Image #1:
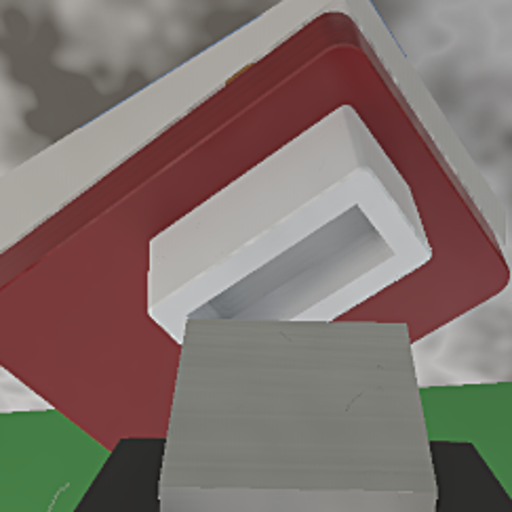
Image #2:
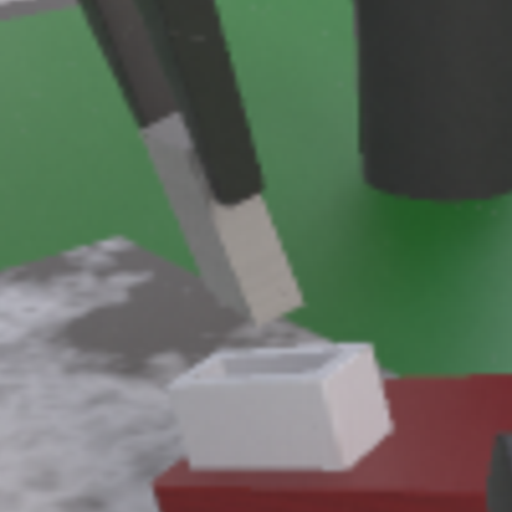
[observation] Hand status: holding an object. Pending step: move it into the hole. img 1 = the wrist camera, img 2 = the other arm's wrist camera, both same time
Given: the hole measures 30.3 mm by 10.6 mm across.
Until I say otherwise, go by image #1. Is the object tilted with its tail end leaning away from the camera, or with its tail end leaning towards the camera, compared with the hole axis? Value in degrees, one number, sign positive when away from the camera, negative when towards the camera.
-9
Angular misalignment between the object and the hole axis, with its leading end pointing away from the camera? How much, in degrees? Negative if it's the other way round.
9
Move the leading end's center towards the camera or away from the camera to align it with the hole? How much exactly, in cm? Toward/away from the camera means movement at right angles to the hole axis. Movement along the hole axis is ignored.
0.11 cm towards
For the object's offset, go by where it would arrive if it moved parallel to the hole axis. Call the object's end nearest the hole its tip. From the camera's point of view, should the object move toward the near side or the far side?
Toward the near side.
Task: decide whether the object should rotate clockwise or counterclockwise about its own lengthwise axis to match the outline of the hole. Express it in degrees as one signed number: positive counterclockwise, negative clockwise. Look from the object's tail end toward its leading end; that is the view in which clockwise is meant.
37
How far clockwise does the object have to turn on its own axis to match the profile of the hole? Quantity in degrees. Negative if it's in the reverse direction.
-37
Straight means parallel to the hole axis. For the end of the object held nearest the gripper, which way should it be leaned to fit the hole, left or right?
right
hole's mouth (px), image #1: x=288, y=285
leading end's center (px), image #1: x=295, y=352
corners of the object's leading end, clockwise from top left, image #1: x=186, y=318, x=406, y=323, x=399, y=384, x=189, y=380
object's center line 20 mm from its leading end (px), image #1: x=296, y=437
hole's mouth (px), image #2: x=266, y=364
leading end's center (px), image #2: x=253, y=296
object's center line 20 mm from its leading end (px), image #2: x=215, y=204
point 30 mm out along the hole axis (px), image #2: x=225, y=219
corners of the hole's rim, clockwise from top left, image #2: x=191, y=377, x=220, y=357, x=344, y=350, x=315, y=371
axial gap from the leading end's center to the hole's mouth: 1.40 cm
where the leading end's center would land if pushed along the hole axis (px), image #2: x=272, y=362
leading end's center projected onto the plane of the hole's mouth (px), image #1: x=286, y=292
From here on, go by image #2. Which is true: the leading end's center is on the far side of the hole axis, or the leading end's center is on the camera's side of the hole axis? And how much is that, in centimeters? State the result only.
0.01 cm to the camera's side
